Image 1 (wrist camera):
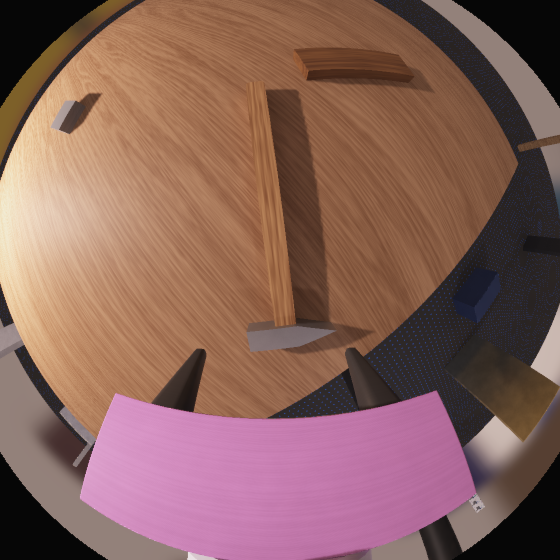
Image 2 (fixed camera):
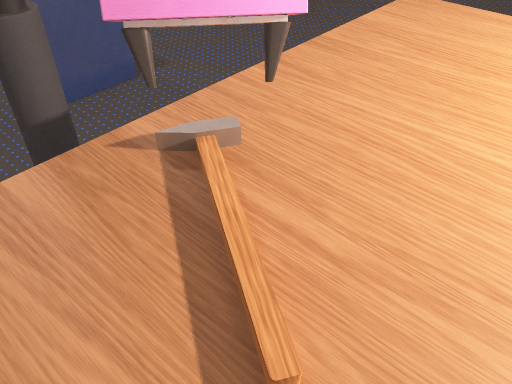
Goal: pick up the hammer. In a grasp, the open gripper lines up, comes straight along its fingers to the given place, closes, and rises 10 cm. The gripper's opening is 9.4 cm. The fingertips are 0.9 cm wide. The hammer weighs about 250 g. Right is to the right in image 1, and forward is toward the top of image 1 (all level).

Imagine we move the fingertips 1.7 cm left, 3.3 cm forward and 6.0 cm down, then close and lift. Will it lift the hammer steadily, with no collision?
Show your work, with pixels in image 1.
Open fingertips: (205, 285) and (309, 285)
Their height above the table: 0.8 cm
Way in: clear.
The fingers overlap it by 0.9 cm from their tips.
Width at the pads: 2.2 cm
Once gripped, the pads press on it about 20° from head-on.
Weight: about 250 g
Center of mass: (281, 311)
That's more twist than the pads can resist.
Answer: No

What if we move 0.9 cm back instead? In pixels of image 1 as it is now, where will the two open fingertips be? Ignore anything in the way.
(207, 363) and (343, 362)

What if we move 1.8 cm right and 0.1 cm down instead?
(231, 352) and (367, 348)

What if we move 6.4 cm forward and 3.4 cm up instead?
(168, 260) and (381, 260)

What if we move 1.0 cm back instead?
(208, 364) and (343, 363)

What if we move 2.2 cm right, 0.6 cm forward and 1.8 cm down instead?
(240, 334) and (365, 331)

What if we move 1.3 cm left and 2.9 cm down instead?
(202, 333) and (318, 333)

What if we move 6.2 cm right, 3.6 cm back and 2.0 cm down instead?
(294, 377) and (395, 366)

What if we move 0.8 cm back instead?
(207, 362) and (343, 361)
